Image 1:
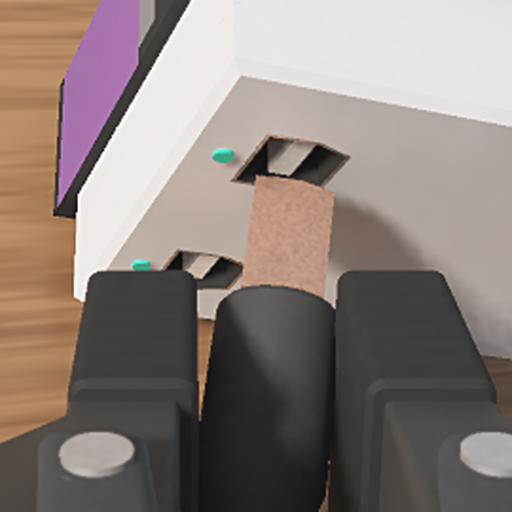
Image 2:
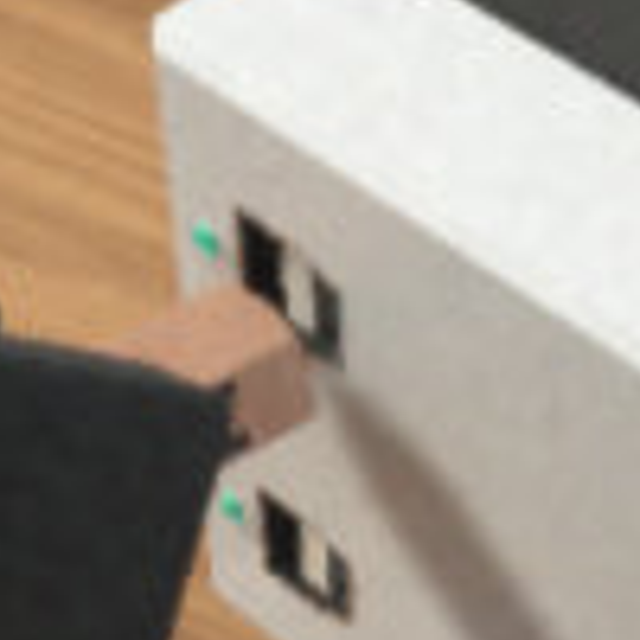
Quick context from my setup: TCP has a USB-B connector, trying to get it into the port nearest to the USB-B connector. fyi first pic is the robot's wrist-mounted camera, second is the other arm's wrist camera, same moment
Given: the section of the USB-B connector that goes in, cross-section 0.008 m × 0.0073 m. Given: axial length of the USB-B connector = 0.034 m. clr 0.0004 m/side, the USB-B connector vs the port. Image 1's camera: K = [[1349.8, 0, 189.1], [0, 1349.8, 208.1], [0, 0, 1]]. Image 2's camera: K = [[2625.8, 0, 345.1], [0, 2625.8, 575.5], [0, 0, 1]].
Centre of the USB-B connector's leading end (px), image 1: (293, 201)
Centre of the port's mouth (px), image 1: (292, 165)
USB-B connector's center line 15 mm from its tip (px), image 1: (275, 344)
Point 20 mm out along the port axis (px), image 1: (300, 369)
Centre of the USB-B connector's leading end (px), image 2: (276, 355)
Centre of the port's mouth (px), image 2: (289, 295)
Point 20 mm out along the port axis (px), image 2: (35, 486)
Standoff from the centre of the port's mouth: 2.3 mm
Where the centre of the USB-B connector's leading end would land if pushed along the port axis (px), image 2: (304, 334)
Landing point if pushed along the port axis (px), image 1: (292, 180)
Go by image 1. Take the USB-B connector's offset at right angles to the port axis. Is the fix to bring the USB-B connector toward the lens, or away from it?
Toward the lens, 2.8 mm.
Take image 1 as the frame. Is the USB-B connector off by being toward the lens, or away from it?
Away from the lens, 2.8 mm.
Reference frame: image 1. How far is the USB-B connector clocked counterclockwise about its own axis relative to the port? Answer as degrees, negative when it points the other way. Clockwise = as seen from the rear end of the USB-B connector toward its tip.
19
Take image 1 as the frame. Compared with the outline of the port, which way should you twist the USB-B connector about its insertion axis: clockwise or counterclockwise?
Twist it clockwise.
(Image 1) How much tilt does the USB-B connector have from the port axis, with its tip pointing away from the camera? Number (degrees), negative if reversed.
5
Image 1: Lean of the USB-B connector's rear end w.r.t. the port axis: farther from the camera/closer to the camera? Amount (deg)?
5 deg closer
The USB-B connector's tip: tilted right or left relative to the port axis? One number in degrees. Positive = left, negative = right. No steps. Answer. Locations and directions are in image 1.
-8
